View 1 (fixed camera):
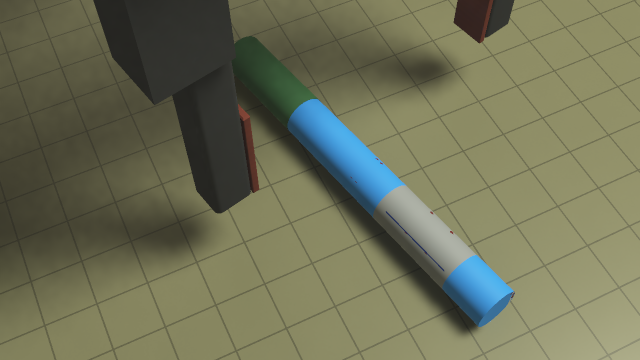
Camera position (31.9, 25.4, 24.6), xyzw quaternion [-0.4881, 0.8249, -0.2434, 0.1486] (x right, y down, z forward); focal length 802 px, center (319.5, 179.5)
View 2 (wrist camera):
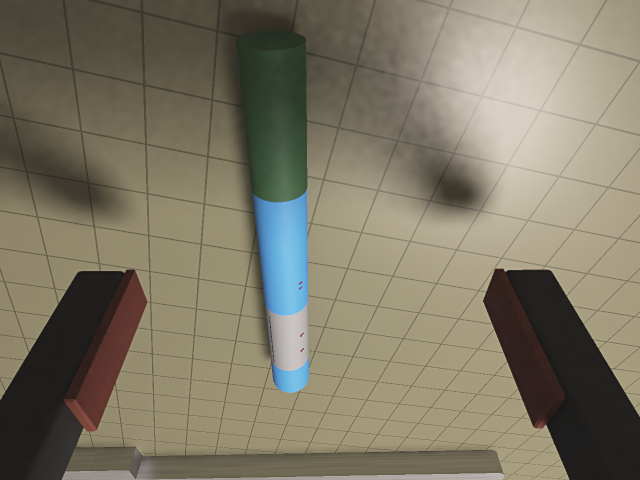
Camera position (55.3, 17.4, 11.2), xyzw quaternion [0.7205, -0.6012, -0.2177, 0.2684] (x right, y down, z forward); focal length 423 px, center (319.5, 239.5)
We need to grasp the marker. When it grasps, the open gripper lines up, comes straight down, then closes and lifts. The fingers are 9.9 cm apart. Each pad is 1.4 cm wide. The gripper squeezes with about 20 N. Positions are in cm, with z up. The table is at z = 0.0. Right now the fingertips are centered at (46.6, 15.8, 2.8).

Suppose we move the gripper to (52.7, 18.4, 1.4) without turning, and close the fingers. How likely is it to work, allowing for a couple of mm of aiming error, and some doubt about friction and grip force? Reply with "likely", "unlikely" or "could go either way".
could go either way

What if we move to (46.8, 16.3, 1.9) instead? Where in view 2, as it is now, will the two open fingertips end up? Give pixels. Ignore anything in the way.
(133, 256) and (466, 255)

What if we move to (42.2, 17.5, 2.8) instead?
(104, 366) and (389, 365)

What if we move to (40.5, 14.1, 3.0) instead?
(201, 402) and (462, 401)

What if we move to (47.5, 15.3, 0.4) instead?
(182, 210) and (493, 210)

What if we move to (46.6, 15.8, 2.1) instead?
(150, 266) and (480, 265)

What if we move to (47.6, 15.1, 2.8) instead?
(165, 262) and (529, 261)
